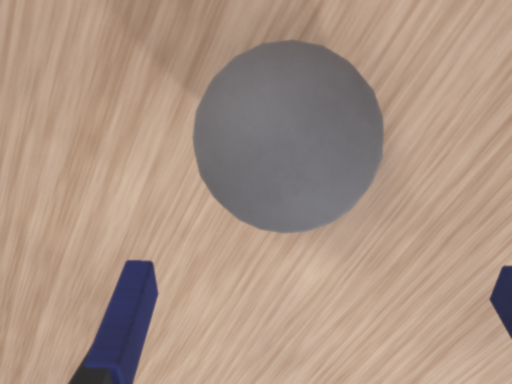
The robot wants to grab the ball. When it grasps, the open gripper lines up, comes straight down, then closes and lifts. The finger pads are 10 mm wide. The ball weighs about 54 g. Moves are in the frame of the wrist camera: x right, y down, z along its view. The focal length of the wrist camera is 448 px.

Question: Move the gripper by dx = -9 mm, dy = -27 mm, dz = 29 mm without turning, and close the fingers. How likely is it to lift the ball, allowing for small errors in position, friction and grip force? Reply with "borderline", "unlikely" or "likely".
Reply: borderline

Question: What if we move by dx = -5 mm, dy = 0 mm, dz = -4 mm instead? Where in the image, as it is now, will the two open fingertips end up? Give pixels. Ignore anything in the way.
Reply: (132, 280) and (481, 285)
